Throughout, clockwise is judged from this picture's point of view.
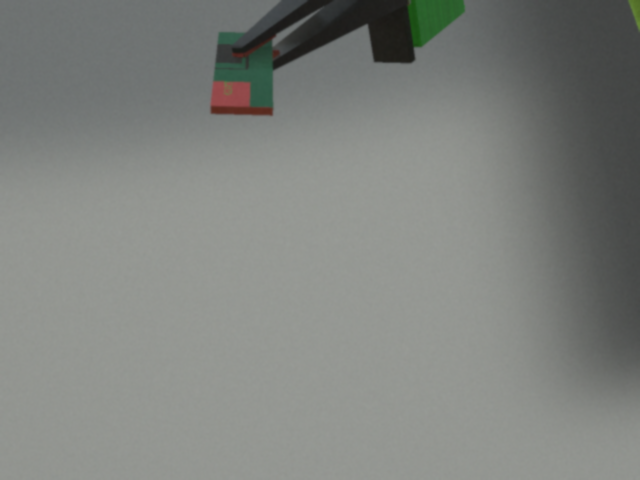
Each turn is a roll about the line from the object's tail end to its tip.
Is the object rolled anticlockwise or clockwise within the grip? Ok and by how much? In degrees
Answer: clockwise, 12.6 degrees
